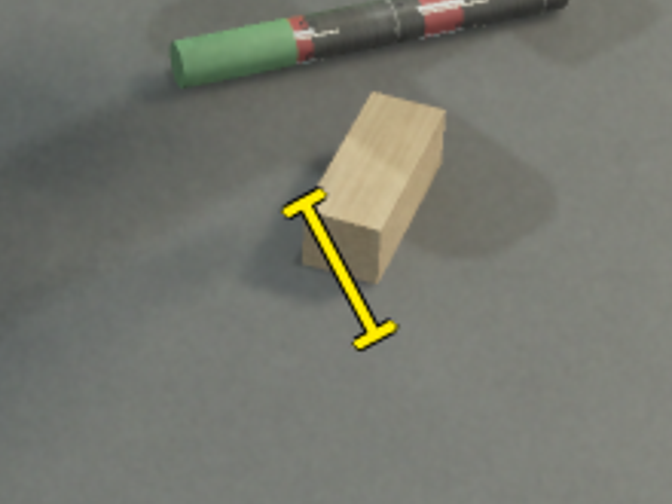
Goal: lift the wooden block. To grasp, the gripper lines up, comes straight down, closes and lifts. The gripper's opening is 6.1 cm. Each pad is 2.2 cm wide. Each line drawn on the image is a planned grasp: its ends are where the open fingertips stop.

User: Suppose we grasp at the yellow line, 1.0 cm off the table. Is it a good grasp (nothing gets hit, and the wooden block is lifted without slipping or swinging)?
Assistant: No
